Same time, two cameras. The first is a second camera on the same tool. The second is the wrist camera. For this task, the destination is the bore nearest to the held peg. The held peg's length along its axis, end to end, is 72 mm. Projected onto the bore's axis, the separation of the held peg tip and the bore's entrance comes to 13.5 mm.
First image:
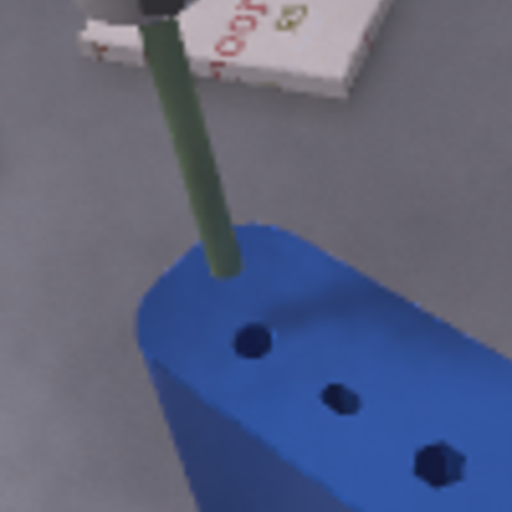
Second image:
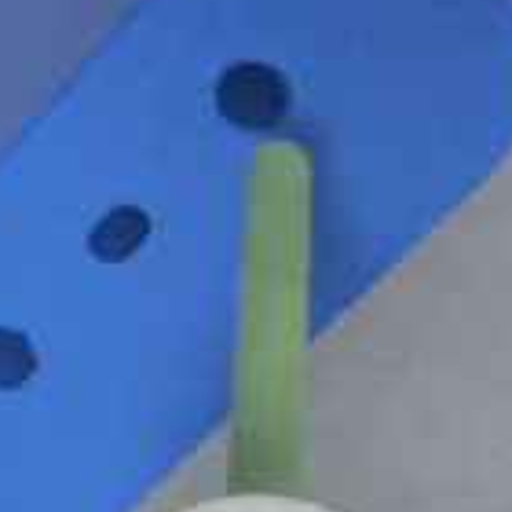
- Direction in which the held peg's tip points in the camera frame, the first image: [0.26, 0.68, 0.69]
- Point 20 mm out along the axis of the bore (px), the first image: [227, 245]
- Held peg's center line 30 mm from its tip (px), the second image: [268, 409]
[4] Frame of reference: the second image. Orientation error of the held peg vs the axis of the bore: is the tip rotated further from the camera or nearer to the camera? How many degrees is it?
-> 0°
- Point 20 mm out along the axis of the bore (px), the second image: [248, 233]
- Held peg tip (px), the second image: [278, 170]
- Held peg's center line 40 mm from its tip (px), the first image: [162, 42]
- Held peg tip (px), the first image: [226, 266]
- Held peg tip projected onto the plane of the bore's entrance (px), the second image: [278, 83]
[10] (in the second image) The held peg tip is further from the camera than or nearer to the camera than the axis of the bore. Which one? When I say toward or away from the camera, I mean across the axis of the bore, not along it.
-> Nearer
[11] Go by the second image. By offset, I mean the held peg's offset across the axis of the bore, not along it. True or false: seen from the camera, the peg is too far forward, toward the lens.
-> True
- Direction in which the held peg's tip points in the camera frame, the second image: [0.03, -0.68, 0.74]
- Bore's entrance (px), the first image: [252, 340]
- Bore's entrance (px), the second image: [250, 99]
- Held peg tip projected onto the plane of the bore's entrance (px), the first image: [243, 329]
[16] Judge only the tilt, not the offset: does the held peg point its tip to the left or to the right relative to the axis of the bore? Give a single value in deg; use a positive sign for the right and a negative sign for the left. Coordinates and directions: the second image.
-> 1
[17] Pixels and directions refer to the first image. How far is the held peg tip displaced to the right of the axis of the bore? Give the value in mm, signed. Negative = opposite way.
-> -0.8
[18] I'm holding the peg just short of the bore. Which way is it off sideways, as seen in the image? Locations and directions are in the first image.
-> Left.
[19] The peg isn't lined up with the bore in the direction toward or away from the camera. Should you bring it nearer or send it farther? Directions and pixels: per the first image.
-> Nearer
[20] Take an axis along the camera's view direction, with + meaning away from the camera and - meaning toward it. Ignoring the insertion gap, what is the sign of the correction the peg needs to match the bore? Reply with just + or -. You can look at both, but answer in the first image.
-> -
